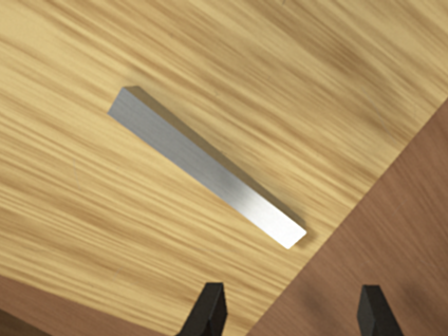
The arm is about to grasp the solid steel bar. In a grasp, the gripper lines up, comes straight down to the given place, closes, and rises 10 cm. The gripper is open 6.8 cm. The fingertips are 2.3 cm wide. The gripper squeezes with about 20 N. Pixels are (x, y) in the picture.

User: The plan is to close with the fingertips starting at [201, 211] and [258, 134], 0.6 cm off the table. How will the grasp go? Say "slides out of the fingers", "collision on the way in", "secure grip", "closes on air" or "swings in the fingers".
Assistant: secure grip
